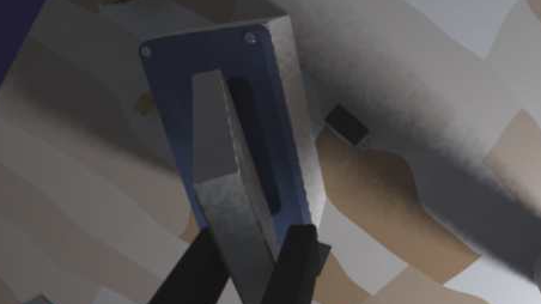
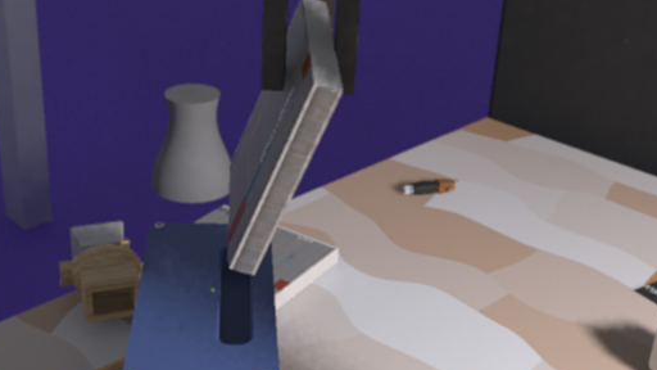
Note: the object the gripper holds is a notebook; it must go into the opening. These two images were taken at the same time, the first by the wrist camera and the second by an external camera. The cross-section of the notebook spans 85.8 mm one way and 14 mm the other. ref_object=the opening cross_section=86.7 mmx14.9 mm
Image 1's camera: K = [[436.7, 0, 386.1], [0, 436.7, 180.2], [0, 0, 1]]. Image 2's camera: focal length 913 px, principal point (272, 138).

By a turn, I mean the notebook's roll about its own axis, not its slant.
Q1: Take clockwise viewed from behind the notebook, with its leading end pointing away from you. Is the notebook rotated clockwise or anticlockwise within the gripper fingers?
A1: anticlockwise
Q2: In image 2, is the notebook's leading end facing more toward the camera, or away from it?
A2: away
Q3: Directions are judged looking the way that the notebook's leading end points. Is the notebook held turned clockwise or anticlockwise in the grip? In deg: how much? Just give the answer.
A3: anticlockwise, 6 degrees
